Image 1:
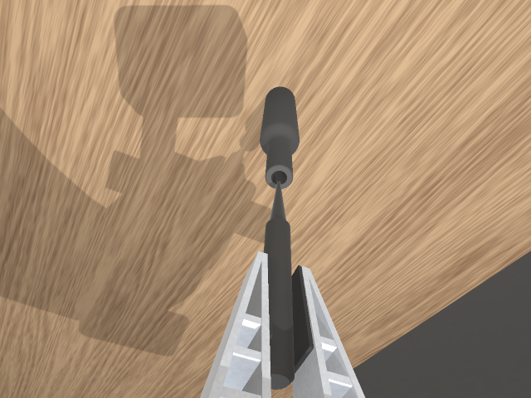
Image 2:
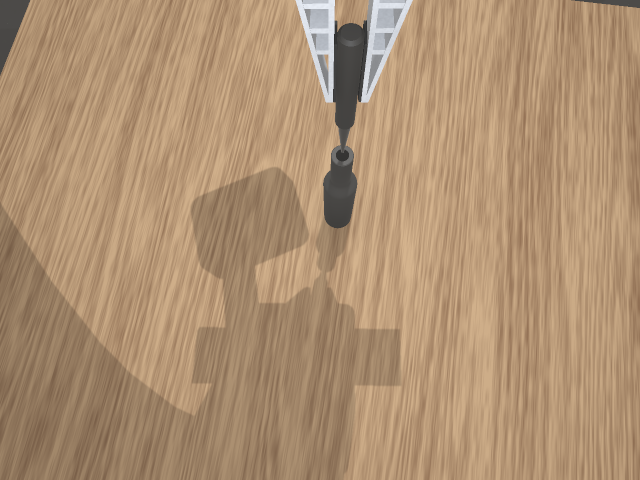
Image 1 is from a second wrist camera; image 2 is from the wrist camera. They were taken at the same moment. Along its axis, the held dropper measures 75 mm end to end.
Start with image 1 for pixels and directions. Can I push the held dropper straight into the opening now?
Yes. It's lined up and straight, so push it straight in.

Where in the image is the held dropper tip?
(278, 182)

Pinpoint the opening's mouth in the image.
(279, 177)

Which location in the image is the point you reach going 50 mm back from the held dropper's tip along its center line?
(276, 283)

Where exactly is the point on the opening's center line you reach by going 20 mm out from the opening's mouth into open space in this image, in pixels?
(278, 207)

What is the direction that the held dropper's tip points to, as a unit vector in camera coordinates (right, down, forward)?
[0.05, -0.56, 0.83]

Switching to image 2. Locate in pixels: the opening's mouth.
(342, 155)

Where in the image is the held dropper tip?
(342, 151)

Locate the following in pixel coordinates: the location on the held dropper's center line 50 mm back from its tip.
(347, 85)

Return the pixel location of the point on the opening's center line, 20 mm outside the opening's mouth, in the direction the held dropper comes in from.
(344, 134)

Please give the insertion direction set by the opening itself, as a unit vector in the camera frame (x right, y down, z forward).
[0.02, 0.23, 0.97]

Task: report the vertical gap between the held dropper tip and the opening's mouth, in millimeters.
3 mm

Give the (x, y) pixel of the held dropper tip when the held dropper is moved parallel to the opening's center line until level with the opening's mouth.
(342, 155)

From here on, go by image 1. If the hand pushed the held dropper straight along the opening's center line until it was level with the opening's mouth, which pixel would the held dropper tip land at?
(278, 177)

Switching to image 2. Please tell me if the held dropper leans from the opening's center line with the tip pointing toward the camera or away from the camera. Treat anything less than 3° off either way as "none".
none
